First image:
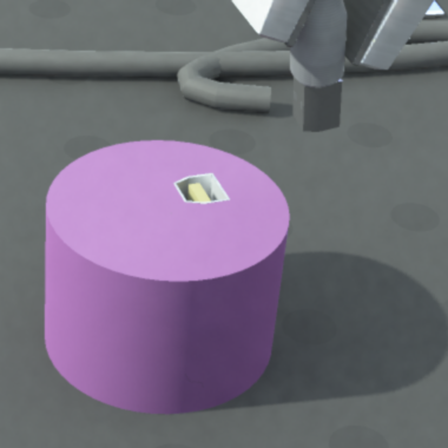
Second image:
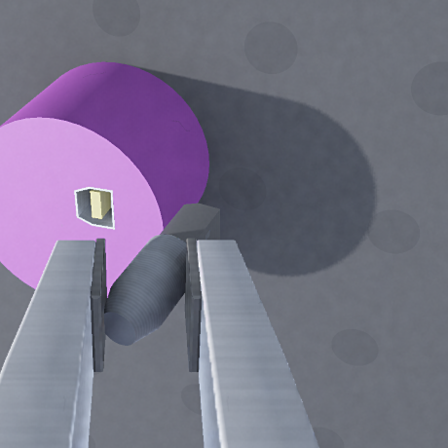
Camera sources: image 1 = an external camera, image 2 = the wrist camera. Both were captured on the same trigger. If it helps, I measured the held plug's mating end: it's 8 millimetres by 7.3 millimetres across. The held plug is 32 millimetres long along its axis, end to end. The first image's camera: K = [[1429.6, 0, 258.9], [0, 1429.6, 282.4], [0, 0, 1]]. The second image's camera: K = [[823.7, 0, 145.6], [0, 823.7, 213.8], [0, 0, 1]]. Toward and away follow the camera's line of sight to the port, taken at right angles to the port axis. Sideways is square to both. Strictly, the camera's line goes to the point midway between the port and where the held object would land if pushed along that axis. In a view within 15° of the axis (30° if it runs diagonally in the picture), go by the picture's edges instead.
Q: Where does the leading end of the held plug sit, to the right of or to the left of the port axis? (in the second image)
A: right

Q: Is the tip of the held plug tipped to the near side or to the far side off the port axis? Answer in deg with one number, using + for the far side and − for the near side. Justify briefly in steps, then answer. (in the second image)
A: If it were straight, the held plug would be seen about 35° from end-on
It's seen about 44° from end-on
Its tail end leans 44 - 35 = 9° to the far side, so its tip points to the near side
So: -9

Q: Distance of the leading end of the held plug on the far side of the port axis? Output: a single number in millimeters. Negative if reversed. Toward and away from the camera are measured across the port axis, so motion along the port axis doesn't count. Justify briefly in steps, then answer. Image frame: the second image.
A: The second image: tip at (202, 220), port at (94, 206)
The first image: tip at (314, 119), port at (200, 189)
Let g be the gap along the axis, d the offset away from the second image's camera, and s the offset to the right in the second image
s ≈ 18.9 mm
In the second image it looks -10.8 mm out along the axis: 0.63 g + 0.77 d - 0.07 s = -10.8
In the first image it looks 15.9 mm out along the axis: 0.83 g - 0.56 d - 0.08 s = 15.9
Solving: g = 8.2 mm, d = -19.0 mm
So: -19.0

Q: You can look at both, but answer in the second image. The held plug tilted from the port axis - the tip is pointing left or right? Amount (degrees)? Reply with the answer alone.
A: 4° right
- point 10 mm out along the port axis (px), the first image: (204, 145)
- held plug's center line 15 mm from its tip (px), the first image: (317, 58)
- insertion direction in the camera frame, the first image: [-0.10, 0.79, 0.61]
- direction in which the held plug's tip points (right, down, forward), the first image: [0.00, 0.70, 0.72]
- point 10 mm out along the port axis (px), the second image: (74, 231)
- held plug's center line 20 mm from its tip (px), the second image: (152, 285)
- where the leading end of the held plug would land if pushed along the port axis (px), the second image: (215, 199)
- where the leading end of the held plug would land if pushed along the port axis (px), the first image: (309, 154)

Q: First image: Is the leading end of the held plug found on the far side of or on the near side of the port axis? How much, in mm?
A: 17.0 mm to the far side

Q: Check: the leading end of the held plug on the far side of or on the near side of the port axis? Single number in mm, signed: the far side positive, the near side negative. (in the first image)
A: 17.0
